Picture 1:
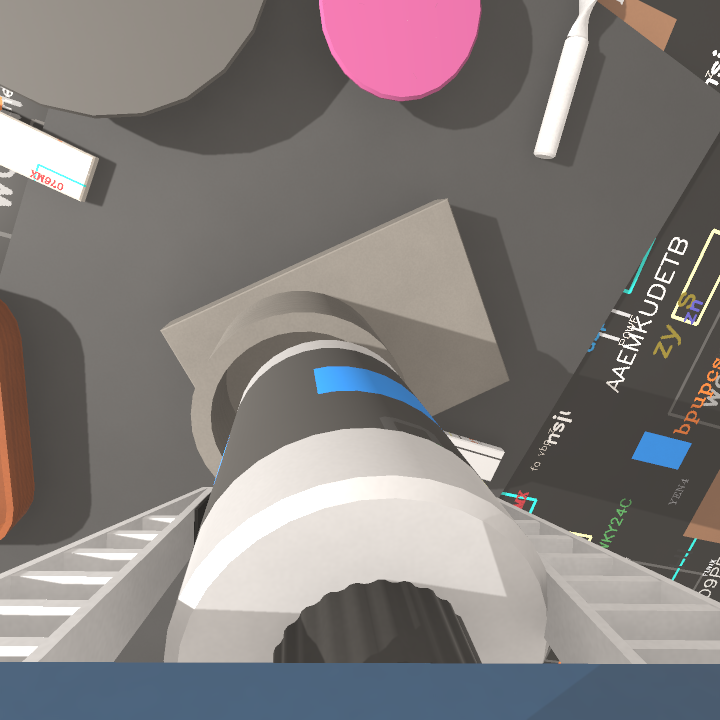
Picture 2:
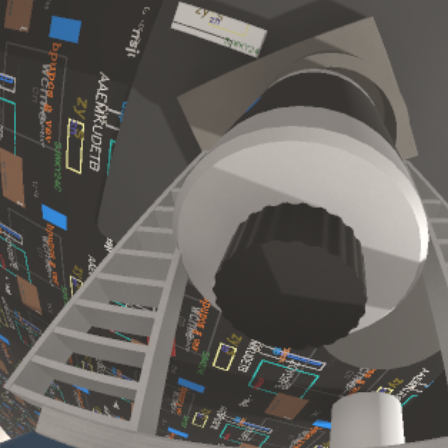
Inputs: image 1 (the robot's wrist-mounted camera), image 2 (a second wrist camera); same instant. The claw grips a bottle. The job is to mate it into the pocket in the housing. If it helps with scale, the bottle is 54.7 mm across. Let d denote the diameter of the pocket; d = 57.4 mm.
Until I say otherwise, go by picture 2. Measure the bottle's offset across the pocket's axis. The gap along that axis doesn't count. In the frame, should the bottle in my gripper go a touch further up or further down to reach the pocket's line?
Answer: down
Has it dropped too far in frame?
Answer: No
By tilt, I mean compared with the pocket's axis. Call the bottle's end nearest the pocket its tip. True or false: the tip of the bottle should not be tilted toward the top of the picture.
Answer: True
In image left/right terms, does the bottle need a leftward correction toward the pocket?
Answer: No
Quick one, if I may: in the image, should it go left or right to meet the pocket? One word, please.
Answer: right
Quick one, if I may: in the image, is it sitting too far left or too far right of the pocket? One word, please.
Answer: left
